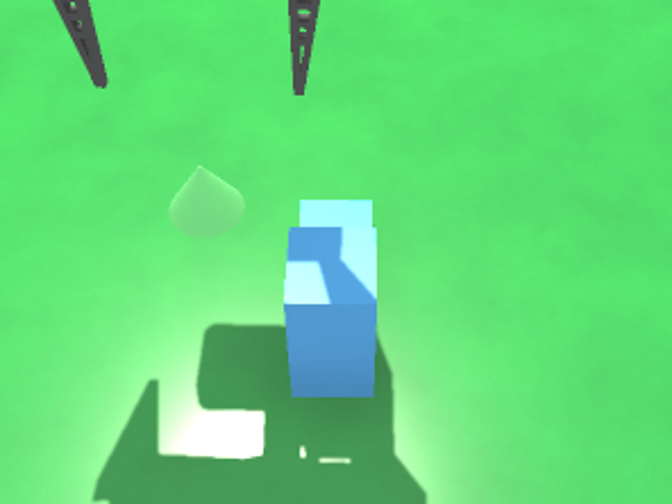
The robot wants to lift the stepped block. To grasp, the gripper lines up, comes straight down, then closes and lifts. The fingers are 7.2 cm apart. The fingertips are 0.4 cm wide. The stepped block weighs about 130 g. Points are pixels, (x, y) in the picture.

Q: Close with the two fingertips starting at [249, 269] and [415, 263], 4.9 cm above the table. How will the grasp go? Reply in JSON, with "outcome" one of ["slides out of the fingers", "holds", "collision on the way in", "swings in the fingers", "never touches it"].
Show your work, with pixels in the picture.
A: Way in: clear.
The fingers overlap it by 2.1 cm from their tips.
Width at the pads: 3.6 cm
Once gripped, the pads press on it head-on.
Weight: about 130 g
Center of mass: [333, 297], 0.2 cm horizontally from the middle of where it's gripped
The pads can hold that.
Answer: {"outcome": "holds"}
